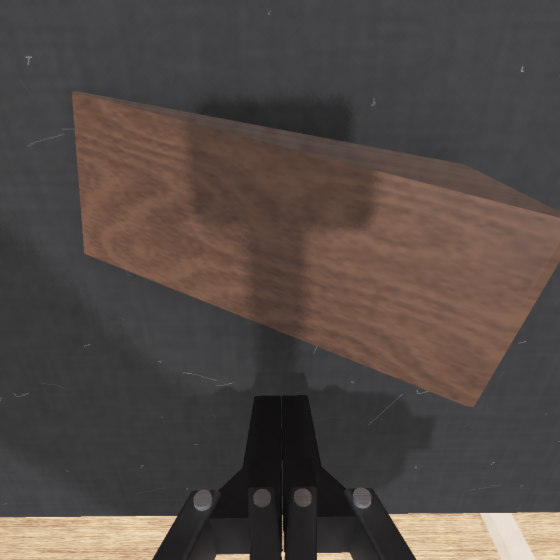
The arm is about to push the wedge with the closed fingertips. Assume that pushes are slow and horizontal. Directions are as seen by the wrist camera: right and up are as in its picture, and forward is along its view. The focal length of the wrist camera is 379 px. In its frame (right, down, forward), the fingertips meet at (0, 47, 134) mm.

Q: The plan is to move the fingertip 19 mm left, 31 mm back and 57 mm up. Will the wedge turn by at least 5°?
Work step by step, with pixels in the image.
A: The push goes from (281, 413) to (212, 244).
In the image, it goes mostly up.
The center of mass is at (323, 238).
The push's line passes left of the center of mass.
Pushing up, left of the center of mass, turns it clockwise.
Answer: Yes
